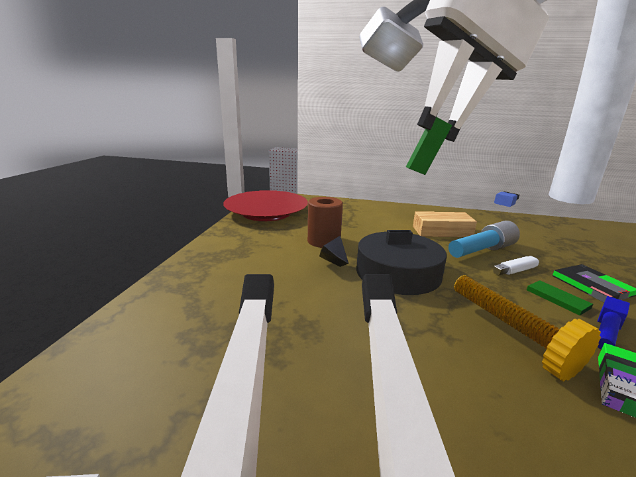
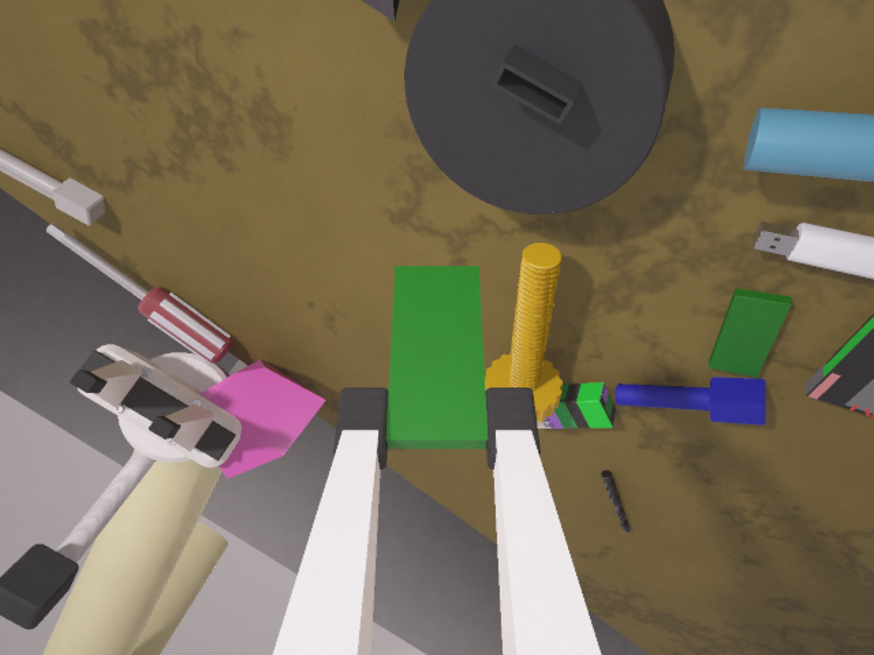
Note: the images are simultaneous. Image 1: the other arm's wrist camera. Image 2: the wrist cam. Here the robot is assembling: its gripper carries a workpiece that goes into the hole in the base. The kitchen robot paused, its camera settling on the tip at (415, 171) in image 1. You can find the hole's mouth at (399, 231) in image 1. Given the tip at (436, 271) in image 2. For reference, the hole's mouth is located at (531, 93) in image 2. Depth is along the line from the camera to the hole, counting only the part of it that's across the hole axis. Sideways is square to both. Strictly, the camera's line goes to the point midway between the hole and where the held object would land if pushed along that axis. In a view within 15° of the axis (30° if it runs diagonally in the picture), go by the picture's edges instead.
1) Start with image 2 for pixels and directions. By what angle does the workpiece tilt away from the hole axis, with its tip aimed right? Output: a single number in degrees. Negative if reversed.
-22
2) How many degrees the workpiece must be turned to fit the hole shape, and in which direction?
19° clockwise
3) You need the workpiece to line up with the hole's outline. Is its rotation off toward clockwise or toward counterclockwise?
It's off toward counterclockwise.
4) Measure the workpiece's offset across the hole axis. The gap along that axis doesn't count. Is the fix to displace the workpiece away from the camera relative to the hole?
No
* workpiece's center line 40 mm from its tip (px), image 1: (439, 125)
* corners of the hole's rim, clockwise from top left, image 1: (388, 230), (409, 230), (411, 232), (390, 232)
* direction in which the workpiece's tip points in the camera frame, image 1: [-0.39, 0.85, 0.34]
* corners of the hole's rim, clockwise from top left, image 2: (504, 67), (567, 103), (558, 119), (496, 84)
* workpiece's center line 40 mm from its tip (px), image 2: (436, 425)
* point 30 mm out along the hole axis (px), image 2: (502, 147)
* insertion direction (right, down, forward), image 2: [0.35, -0.70, 0.63]
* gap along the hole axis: 62.3 mm
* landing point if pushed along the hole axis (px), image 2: (507, 142)
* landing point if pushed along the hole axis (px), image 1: (406, 238)
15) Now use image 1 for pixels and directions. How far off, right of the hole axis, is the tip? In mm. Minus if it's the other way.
6.5
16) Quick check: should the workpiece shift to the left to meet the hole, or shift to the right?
It should shift to the left.
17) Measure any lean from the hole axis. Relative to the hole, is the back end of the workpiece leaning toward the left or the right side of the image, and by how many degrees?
Toward the right side, 20 degrees
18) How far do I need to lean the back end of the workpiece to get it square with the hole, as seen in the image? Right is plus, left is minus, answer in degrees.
-20°
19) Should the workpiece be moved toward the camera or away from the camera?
away from the camera
